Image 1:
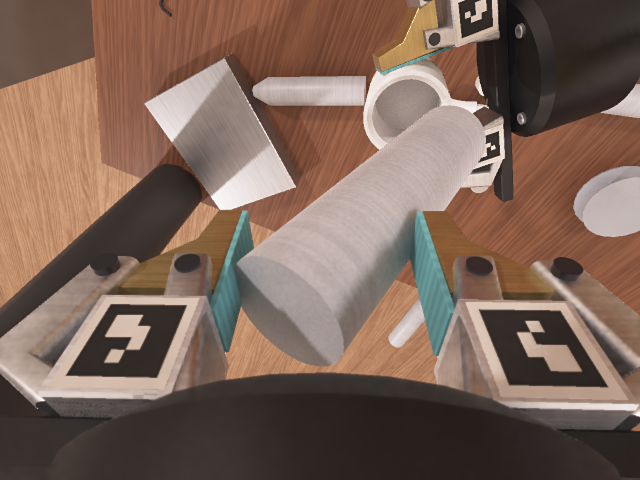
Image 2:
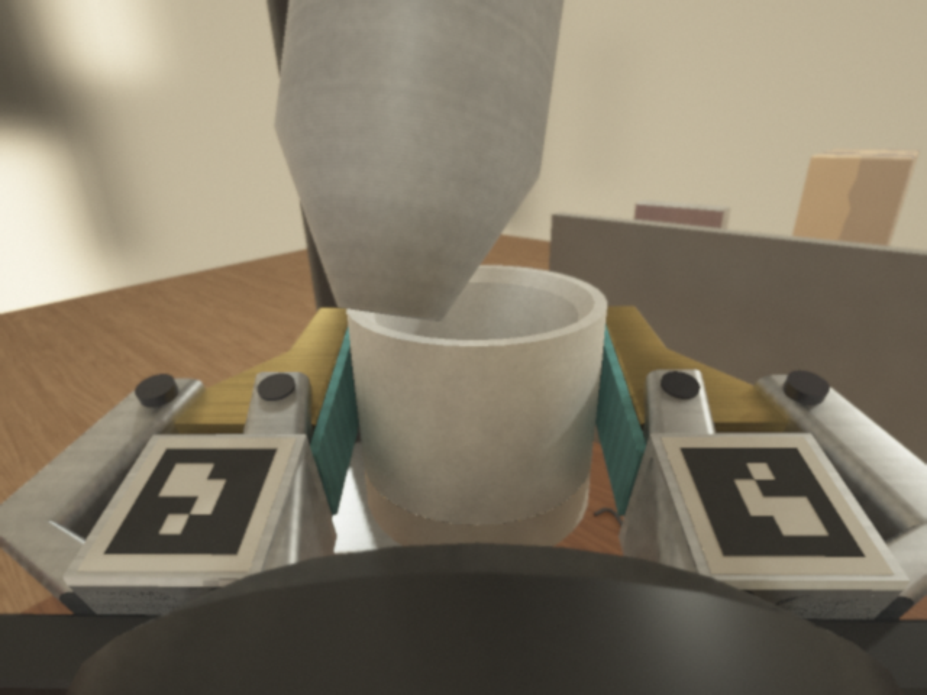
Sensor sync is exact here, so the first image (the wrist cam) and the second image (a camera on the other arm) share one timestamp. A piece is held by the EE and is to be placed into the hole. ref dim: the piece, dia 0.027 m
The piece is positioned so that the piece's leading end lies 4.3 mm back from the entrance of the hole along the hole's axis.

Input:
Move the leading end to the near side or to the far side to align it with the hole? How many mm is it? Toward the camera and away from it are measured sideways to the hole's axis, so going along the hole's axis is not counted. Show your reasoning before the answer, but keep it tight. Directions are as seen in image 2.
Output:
Image 2: leading end at [390, 314], hole at [475, 296]
Image 1: leading end at [460, 128], hole at [406, 117]
Let g be the gap along the axis, d the offset away from image 2's camera, and s the offset to the right in image 2
s ≈ -10.4 mm
In image 2 it looks -1.8 mm out along the axis: 0.95 g + 0.3 d + 0.02 s = -1.8
In image 1 it looks 21.0 mm across the axis (right is positive): -0.97 d - 0.24 s = 21.0
Solving: g = 4.3 mm, d = -19.1 mm
Answer: far side, 19.1 mm
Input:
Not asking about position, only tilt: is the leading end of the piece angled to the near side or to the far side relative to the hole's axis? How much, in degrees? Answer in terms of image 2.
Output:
near side, 21 degrees
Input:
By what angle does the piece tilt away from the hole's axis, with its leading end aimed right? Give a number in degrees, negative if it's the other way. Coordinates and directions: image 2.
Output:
-10
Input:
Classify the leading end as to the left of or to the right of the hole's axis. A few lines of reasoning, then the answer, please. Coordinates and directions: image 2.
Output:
Leading end at [390, 314], hole at [475, 296]
Gap along the axis ≈ 4.3 mm
Pushed straight in, it lands at [393, 352]
Its miss has a component of 82.6 px left
Scale that way ≈ 7.95 px/mm
Offset = 82.6 / 7.95 = 10.4 mm
Answer: left
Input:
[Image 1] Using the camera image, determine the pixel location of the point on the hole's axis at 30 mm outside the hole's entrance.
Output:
[407, 146]
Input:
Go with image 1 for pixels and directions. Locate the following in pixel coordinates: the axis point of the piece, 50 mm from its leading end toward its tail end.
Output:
[413, 178]
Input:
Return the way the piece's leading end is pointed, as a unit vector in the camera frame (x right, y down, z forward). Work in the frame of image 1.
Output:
[0.55, -0.52, 0.65]
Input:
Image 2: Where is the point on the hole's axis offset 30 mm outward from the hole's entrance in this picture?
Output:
[474, 57]
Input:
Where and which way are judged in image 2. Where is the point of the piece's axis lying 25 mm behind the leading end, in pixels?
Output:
[422, 75]
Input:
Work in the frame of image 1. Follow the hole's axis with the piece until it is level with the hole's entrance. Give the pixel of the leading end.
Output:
[458, 124]
